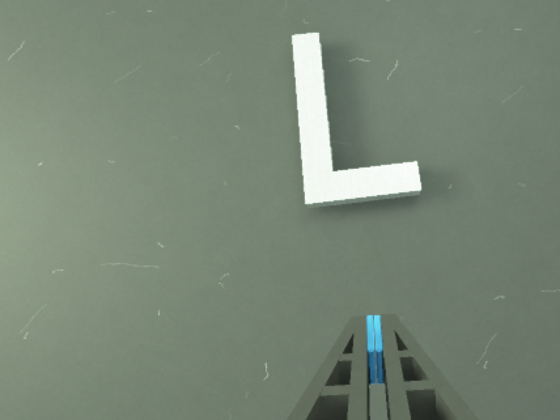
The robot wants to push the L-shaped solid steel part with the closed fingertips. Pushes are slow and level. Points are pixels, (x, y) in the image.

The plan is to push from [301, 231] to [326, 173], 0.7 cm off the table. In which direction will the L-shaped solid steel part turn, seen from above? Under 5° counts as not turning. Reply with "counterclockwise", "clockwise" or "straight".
straight
